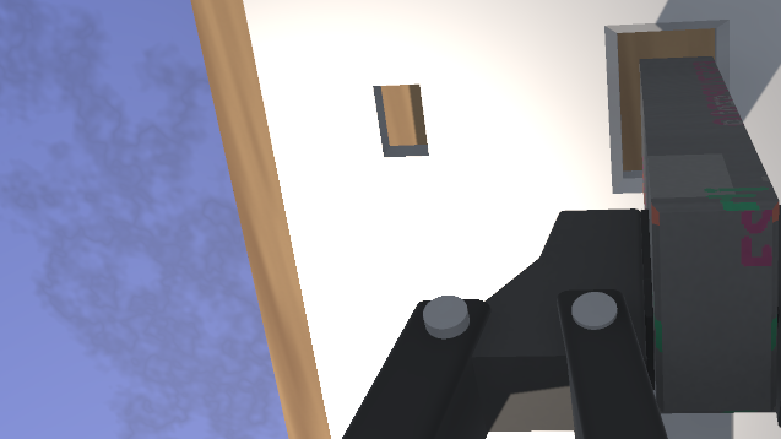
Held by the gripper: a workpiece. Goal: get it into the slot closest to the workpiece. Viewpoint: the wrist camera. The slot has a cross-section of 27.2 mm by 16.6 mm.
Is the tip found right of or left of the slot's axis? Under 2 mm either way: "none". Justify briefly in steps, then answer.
Tip at (676, 123), slot at (668, 110)
Gap along the axis ≈ 5.5 mm
Pushed straight in, it lands at (675, 111)
Its miss has a component of 6.4 px right
Scale that way ≈ 5.87 px/mm
Offset = 6.4 / 5.87 = 1.1 mm
=> none
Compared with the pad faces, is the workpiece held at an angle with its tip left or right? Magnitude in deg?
0°
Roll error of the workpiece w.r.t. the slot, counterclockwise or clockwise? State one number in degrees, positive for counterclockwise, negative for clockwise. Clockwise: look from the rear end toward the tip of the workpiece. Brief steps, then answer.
Across its tip, its midline runs from (645, 124) to (708, 122)
Matched to the slot, that would run from (645, 124) to (708, 121)
So it's rolled about 0°
=> 0
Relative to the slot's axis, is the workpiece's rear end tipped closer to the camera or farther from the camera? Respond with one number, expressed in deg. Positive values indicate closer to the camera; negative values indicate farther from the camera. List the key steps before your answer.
Tip at (676, 123)
50 mm back along its center line: (698, 230)
If it were straight, that would be at (698, 279)
The difference has a component of 47.3 px closer to the camera
At about 7.29 px/mm, that's 47.3 / 7.29 = 6.5 mm
Its rear end leans asin(6.5 / 50) = 7° that way, so its tip points farther from the camera
=> 7
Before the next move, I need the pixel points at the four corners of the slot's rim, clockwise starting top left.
(616, 36), (717, 31), (717, 180), (623, 183)
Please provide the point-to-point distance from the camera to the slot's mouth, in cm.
17.1 cm
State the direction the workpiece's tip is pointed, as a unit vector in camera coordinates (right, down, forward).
[0.07, -0.29, 0.95]
